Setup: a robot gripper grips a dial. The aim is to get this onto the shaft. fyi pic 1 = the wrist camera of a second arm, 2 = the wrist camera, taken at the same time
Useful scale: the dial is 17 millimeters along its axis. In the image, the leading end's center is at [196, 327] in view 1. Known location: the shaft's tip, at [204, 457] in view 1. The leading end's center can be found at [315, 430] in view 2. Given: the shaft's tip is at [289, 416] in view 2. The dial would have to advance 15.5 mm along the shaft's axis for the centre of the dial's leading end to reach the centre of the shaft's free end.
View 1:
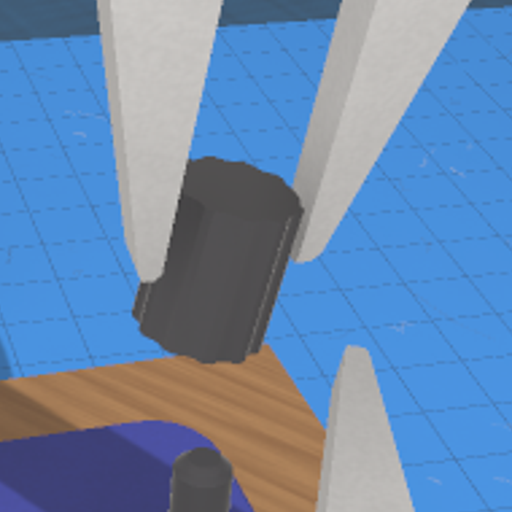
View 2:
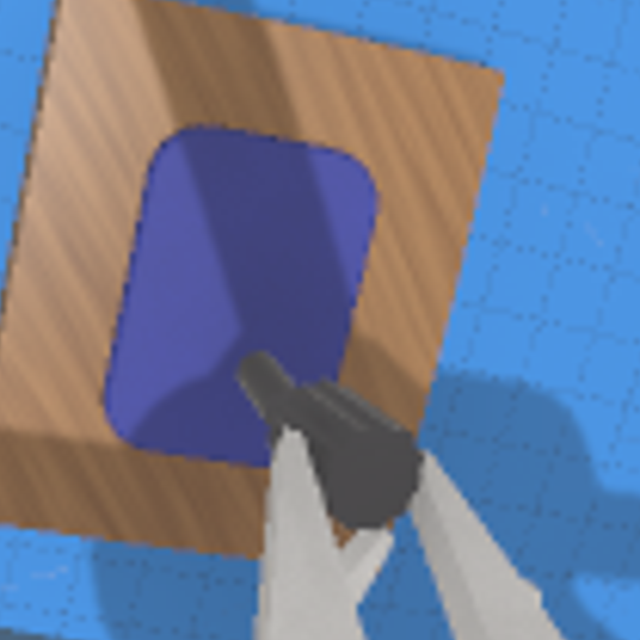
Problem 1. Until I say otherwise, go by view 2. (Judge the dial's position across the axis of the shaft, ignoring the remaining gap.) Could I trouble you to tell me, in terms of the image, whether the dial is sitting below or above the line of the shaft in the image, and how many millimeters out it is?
Above, 3.3 mm

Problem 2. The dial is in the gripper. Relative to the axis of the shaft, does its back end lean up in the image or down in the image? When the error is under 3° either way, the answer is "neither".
neither

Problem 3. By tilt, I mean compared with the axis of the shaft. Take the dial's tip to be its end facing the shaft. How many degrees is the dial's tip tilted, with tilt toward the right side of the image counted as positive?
-11°

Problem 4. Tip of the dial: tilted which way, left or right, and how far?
11° to the left
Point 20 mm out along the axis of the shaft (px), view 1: [218, 307]
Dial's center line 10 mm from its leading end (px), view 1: [220, 247]
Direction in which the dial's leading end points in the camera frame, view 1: [-0.21, 0.87, 0.45]
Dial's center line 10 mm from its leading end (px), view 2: [349, 458]
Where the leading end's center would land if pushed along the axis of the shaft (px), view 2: [288, 394]
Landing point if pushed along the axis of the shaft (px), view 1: [186, 441]
